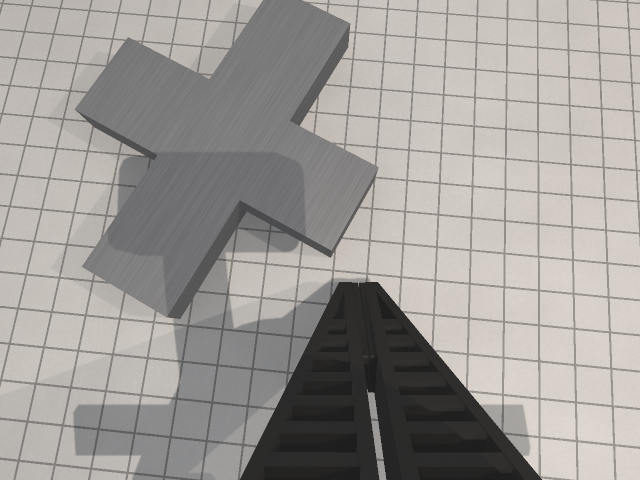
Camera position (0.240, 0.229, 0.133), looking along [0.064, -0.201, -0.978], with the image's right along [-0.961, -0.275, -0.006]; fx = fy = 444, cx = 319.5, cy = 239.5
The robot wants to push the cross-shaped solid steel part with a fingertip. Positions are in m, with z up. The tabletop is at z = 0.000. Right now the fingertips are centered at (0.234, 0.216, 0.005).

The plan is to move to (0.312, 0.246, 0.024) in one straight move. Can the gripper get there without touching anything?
Yes
